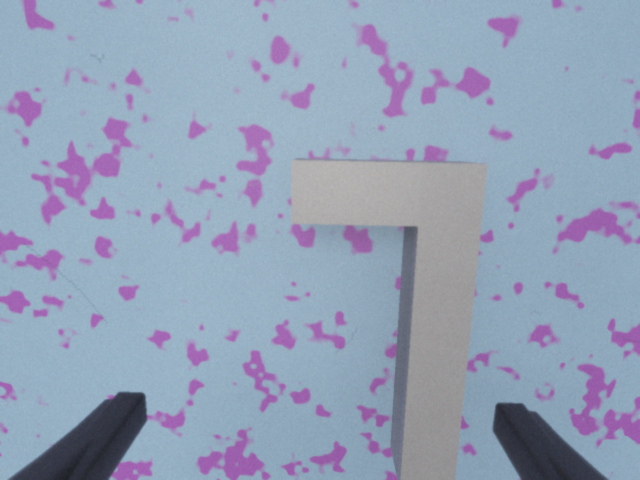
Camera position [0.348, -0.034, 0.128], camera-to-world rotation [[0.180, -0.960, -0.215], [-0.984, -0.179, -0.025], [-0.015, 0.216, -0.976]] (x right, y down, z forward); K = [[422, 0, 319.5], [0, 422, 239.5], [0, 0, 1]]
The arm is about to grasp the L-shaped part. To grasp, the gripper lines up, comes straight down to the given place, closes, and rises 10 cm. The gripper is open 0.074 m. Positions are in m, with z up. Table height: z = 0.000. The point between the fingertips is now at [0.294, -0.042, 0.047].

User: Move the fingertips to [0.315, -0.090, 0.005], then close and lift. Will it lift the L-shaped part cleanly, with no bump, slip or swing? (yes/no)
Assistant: yes

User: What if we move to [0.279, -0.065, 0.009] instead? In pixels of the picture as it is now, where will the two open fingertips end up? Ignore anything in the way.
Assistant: [266, 385] and [504, 391]

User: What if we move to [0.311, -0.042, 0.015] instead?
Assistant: [201, 283] and [464, 290]

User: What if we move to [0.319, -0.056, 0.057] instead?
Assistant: [211, 326] and [622, 337]

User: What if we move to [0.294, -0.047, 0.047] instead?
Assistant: [170, 410] and [515, 420]

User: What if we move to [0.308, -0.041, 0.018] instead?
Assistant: [190, 295] and [458, 302]

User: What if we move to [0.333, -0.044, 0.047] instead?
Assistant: [173, 228] and [555, 238]

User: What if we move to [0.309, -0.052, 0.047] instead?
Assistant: [202, 347] and [560, 357]
